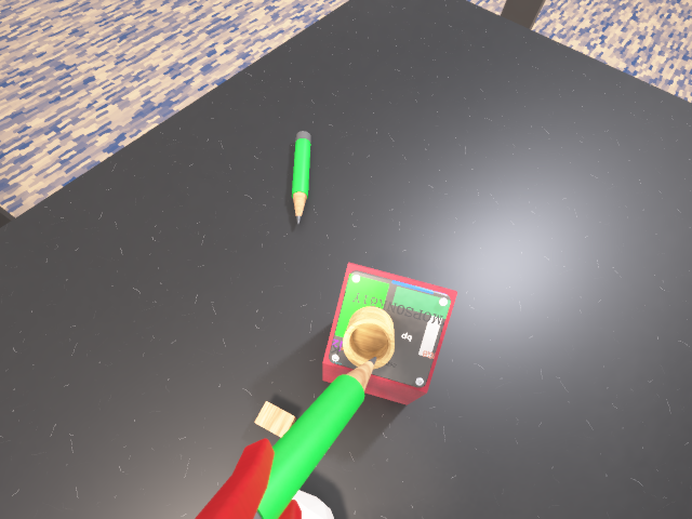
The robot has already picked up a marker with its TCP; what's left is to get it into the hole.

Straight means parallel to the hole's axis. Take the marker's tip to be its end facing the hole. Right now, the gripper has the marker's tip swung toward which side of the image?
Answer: Right
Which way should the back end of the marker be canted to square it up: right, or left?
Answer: It should be canted right.
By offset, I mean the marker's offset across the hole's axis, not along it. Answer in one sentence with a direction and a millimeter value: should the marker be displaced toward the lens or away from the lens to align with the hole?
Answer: It should be displaced 7.0 mm toward the lens.
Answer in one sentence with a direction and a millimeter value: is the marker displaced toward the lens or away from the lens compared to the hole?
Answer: It is displaced 7.0 mm away from the lens.
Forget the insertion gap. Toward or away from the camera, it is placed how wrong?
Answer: Too far away from the camera
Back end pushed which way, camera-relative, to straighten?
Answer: Toward the camera.
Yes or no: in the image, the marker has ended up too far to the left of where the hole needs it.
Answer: No
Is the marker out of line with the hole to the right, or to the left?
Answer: right
